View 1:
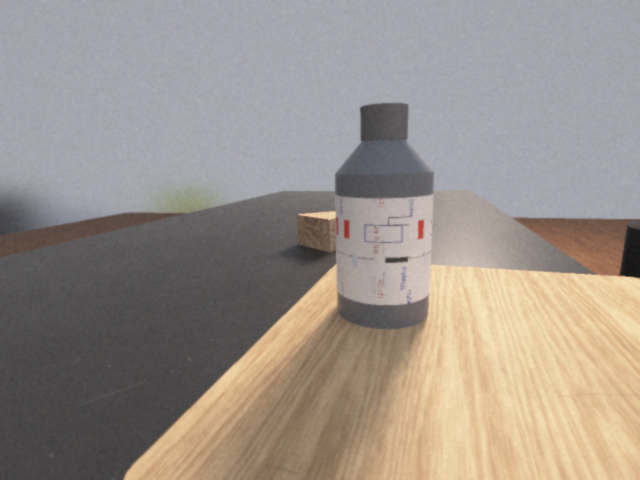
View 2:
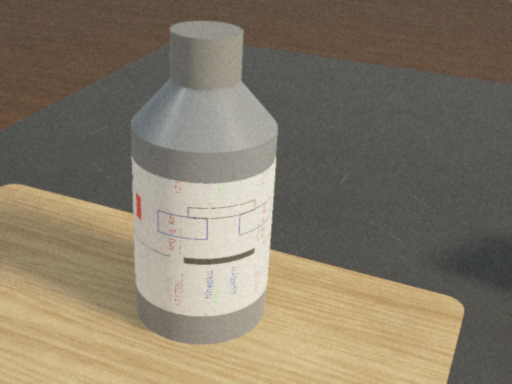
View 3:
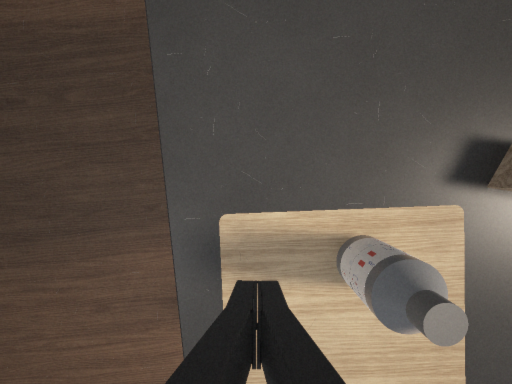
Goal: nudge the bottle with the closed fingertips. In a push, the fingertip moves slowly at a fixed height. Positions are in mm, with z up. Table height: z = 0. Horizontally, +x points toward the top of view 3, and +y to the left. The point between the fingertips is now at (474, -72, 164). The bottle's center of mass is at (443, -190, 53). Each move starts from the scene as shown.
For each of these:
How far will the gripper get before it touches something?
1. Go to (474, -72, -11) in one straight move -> About 165 mm
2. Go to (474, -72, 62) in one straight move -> All the way
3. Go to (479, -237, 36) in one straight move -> About 118 mm
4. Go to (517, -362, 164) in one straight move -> All the way
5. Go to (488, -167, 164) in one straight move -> All the way
